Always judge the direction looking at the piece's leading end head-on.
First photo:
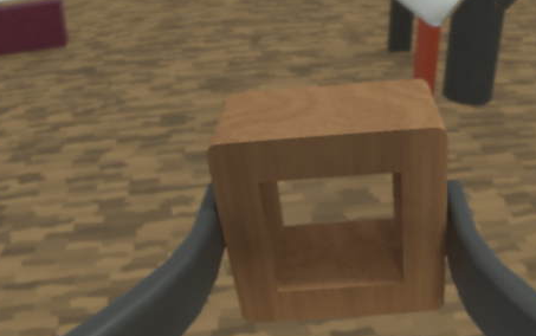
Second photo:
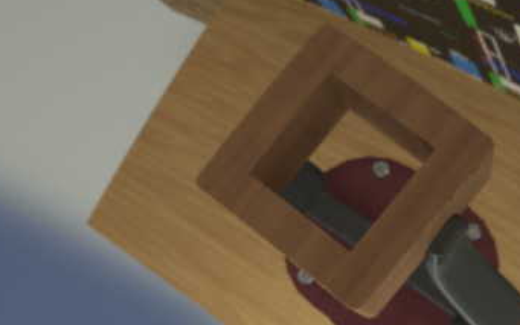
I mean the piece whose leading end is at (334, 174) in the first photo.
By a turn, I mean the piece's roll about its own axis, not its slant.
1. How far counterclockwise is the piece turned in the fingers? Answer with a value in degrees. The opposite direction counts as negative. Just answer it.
-4
